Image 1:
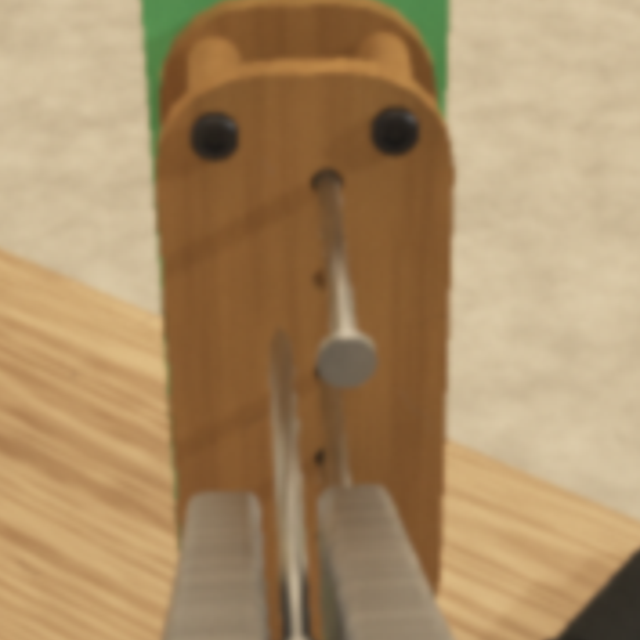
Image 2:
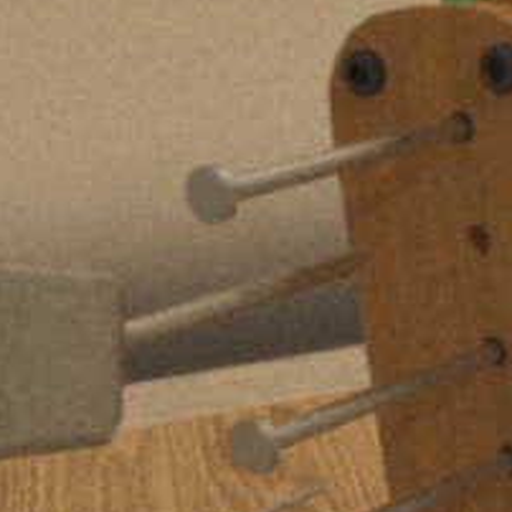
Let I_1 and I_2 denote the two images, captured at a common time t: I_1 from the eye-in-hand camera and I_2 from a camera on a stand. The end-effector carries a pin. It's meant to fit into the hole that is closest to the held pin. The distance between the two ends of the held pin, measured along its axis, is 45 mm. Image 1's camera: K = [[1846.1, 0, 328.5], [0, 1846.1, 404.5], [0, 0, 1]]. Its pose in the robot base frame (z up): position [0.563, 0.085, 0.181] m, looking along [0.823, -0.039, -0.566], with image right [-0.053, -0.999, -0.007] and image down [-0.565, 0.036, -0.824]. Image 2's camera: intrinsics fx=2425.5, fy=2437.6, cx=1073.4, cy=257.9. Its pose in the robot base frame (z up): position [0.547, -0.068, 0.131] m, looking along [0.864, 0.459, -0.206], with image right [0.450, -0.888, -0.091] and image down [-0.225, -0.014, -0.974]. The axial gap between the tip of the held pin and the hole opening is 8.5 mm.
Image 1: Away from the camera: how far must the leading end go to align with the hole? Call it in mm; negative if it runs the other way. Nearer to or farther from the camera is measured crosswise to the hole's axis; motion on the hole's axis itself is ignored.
0.6
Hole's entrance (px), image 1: x=328, y=280
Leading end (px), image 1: x=279, y=327
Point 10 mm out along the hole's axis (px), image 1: x=333, y=338
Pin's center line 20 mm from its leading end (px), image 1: x=286, y=460
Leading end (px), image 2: x=369, y=257
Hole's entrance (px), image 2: x=477, y=240
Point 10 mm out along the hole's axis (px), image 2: x=400, y=266
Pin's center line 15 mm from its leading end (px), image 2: x=240, y=298
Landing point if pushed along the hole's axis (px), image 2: x=436, y=235
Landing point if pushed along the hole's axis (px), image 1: x=276, y=278

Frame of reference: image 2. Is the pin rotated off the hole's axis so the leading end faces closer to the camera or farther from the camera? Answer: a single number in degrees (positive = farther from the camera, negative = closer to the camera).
0

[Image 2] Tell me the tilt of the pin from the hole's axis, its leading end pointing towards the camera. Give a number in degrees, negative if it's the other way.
0

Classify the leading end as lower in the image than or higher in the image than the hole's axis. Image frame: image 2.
Higher

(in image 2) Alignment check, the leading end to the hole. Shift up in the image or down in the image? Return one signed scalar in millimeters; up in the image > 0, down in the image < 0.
-1.5
